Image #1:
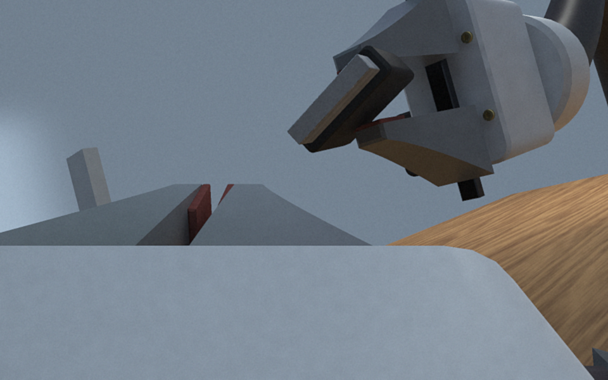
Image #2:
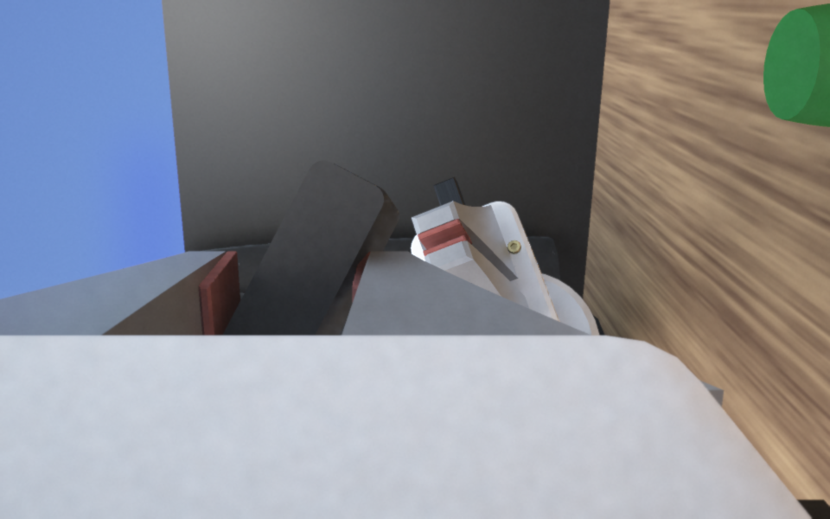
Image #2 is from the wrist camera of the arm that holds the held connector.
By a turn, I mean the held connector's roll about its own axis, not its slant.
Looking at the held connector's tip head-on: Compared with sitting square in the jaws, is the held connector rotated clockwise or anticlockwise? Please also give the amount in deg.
anticlockwise, 27.7°
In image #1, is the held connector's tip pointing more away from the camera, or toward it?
toward
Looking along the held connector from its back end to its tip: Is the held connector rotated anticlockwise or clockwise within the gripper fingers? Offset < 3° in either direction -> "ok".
clockwise
